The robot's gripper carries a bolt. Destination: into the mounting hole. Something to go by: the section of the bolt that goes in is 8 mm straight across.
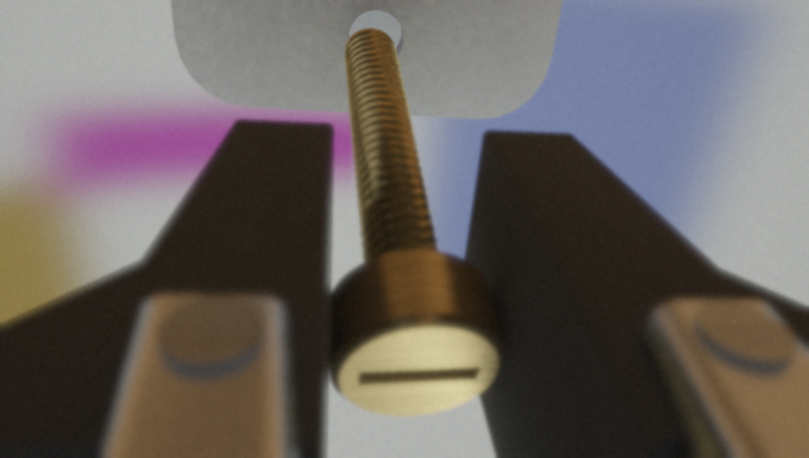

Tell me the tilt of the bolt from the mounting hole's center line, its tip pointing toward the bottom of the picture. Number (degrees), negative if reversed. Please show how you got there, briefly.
Tip at x=369, y=51
50 mm back along its center line: x=409, y=313
If it were straight, that would be at x=381, y=202
The difference has a component of 121.8 px toward the bottom of the picture
At about 9.73 px/mm, that's 121.8 / 9.73 = 12.5 mm
Its rear end leans asin(12.5 / 50) = 14° that way, so its tip points toward the top of the picture
Answer: -14
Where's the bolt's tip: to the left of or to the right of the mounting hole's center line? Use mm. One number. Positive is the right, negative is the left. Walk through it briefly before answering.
Tip at x=369, y=51, mounting hole at x=376, y=39
Gap along the axis ≈ 8.1 mm
Pushed straight in, it lands at x=368, y=38
Its miss has a component of 7.2 px to the left
Scale that way ≈ 6.14 px/mm
Offset = 7.2 / 6.14 = 1.2 mm
Answer: -1.2
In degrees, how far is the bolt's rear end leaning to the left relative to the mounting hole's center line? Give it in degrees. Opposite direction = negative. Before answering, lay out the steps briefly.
Tip at x=369, y=51
50 mm back along its center line: x=409, y=313
If it were straight, that would be at x=381, y=202
The difference has a component of 28.8 px to the right
At about 11.57 px/mm, that's 28.8 / 11.57 = 2.5 mm
Its rear end leans asin(2.5 / 50) = 3° that way, so its tip points to the left
Answer: -3
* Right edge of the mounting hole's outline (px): x=403, y=38
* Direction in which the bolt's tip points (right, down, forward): [-0.11, -0.70, 0.71]
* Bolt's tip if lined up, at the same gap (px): x=377, y=51
